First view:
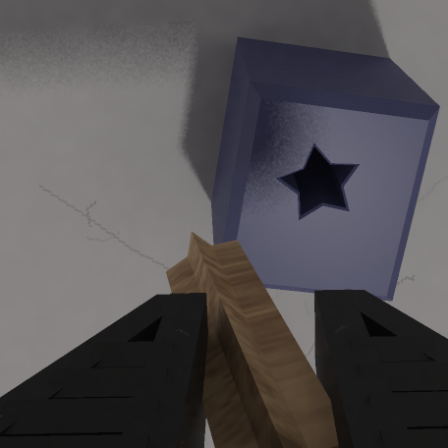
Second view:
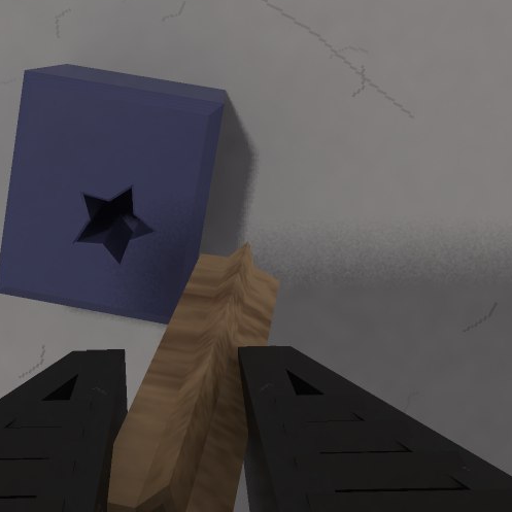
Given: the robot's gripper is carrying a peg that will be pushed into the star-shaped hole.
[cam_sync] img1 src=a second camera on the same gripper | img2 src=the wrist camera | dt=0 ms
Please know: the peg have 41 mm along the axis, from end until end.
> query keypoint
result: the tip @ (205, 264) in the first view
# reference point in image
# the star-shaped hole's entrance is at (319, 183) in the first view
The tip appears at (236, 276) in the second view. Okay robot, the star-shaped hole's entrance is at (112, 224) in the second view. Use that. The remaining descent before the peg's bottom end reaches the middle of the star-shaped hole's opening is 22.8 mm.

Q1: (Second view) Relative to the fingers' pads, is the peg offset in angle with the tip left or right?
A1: Right

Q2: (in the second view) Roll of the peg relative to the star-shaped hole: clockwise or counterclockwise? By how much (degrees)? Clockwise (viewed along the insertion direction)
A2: Counterclockwise, 11°

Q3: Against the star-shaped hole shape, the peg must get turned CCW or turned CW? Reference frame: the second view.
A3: CW

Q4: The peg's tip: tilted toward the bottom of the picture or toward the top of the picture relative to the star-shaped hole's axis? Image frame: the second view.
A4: Up

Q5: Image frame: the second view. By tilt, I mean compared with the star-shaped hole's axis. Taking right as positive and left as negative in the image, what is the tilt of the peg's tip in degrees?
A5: 8°
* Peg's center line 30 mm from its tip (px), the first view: (264, 404)
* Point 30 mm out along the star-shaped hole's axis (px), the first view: (363, 293)
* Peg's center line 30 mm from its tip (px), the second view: (182, 443)
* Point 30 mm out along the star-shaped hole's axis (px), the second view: (69, 291)
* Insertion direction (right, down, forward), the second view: [0.09, -0.13, 0.99]
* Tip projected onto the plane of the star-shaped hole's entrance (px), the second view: (235, 228)
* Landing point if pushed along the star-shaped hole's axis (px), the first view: (202, 186)

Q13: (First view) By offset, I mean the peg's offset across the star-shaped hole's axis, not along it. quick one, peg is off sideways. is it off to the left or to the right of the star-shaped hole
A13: to the left

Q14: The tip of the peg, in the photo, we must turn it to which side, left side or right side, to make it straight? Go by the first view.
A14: right
